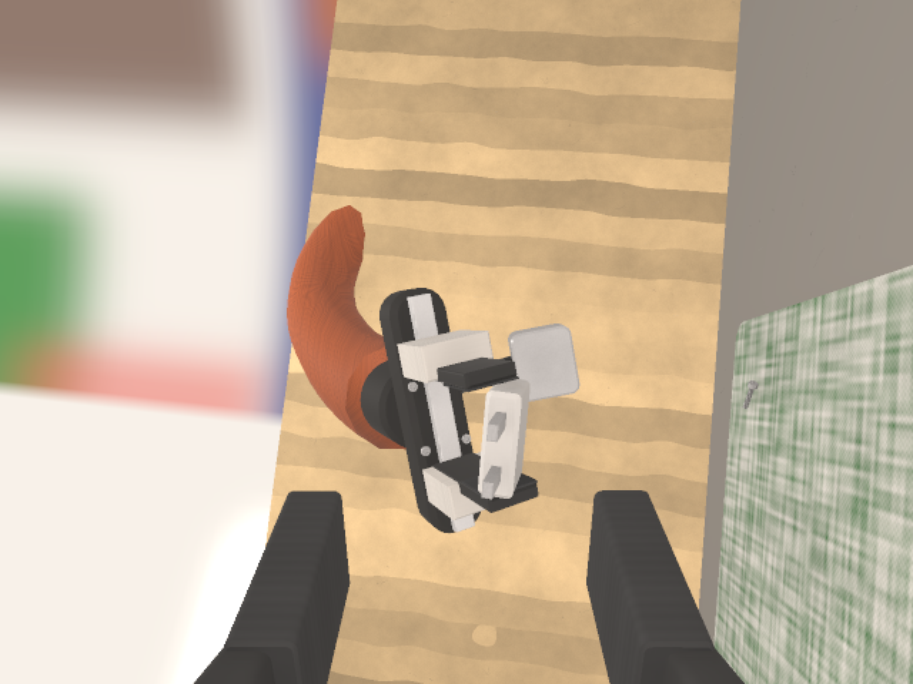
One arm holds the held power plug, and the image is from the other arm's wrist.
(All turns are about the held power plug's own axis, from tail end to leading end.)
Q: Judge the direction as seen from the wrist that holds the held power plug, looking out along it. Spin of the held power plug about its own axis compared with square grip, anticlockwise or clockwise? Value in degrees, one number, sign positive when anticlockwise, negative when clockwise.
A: +15
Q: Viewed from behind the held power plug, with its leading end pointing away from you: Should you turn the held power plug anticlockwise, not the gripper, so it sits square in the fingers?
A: No
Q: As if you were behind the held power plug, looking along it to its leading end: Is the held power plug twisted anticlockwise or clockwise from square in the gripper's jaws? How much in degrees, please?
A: Anticlockwise, 15 deg
